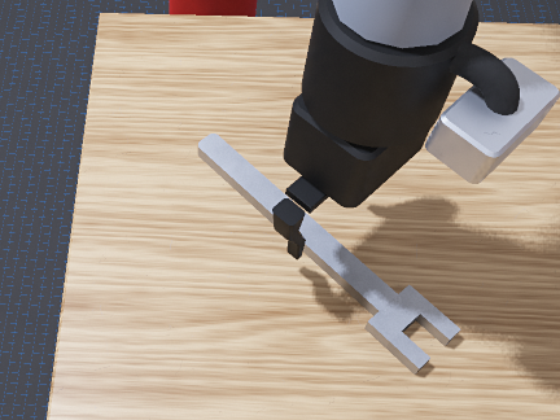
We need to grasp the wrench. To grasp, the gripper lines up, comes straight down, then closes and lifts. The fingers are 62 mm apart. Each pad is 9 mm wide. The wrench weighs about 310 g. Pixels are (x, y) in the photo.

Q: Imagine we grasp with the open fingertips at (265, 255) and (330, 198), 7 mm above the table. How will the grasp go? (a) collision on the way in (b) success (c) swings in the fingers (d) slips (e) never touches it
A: b
